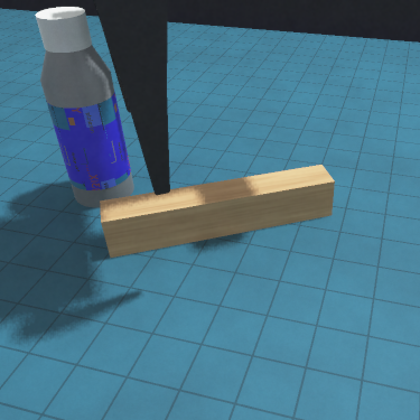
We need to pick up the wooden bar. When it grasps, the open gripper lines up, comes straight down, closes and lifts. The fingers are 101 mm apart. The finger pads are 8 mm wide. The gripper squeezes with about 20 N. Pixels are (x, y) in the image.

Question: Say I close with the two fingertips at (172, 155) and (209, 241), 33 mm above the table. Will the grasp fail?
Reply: Yes
